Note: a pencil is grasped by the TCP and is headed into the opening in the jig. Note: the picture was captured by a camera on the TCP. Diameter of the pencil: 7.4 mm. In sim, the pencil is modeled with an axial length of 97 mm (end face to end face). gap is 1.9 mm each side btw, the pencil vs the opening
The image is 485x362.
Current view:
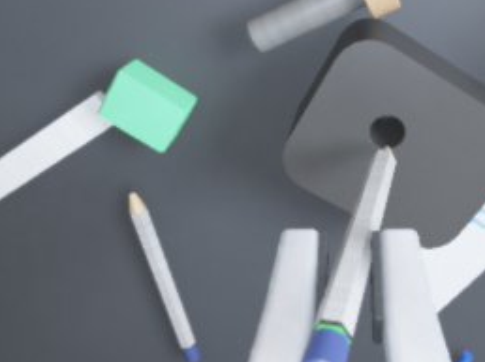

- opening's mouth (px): [386, 133]
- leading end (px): [387, 146]
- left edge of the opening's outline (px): [369, 134]
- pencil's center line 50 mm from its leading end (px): [362, 230]
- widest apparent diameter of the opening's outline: 35 px
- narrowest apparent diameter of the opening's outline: 33 px
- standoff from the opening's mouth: 2.8 mm
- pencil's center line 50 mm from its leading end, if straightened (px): [394, 232]
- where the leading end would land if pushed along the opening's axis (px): [387, 142]
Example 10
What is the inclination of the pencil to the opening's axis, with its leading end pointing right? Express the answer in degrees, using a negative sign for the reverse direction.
8
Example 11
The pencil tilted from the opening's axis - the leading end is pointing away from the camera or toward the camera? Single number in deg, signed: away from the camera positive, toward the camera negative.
1
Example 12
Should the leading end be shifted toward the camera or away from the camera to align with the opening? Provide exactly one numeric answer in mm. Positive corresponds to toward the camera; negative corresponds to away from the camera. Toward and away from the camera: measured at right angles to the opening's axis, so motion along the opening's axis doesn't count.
3.4
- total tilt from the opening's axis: 9°
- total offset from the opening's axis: 3.4 mm
